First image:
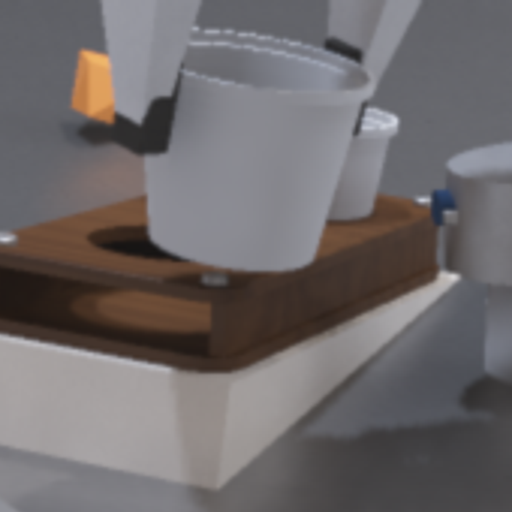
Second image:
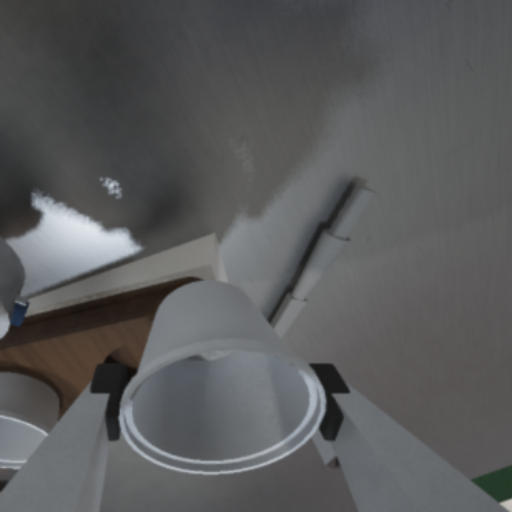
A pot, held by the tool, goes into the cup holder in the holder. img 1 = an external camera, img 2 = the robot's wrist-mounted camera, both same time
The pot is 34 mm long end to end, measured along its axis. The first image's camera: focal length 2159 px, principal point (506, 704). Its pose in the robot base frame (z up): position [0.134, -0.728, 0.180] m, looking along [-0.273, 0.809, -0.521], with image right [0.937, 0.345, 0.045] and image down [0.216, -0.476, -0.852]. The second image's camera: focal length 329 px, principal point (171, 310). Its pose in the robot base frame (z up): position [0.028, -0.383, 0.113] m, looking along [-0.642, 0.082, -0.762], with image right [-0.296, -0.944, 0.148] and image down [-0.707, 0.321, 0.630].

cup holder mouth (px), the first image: (173, 243)
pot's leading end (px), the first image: (232, 244)
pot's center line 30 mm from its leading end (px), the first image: (251, 80)
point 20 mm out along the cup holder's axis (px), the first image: (176, 141)
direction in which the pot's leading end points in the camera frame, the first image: [-0.17, 0.87, 0.46]
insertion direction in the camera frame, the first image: [-0.10, 0.92, 0.39]
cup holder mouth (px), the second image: (147, 372)
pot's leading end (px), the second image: (205, 324)
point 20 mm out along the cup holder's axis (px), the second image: (143, 419)
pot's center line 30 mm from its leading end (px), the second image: (219, 407)
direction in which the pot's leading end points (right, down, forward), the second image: [-0.02, -0.59, 0.81]
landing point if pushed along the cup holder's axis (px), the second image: (203, 305)
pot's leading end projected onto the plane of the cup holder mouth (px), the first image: (230, 289)
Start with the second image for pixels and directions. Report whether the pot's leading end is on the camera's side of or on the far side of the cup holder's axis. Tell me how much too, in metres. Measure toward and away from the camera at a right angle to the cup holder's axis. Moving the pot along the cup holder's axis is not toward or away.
camera's side, 0.0343 m
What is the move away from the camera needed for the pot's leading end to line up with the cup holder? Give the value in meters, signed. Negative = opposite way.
+0.0343
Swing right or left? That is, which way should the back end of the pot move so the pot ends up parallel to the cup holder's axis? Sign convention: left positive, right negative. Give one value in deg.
+1
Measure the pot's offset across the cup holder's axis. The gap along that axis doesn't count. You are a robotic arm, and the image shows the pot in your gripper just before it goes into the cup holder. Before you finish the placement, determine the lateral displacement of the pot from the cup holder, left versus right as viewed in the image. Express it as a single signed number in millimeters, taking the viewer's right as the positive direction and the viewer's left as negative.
+19.6 mm
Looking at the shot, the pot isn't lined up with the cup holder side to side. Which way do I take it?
Left
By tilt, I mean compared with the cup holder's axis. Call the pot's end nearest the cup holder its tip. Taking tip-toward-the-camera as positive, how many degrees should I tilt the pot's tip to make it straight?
6 degrees
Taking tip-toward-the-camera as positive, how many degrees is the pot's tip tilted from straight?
-6 degrees
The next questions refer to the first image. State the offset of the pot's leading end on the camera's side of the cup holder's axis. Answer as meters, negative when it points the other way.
+0.0378
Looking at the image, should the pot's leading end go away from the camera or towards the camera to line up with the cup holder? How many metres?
away, 0.0378 m
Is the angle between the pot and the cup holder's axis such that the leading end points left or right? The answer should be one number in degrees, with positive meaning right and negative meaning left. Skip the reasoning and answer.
-4
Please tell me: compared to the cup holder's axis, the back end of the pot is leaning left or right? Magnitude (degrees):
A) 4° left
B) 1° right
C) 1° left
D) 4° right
D
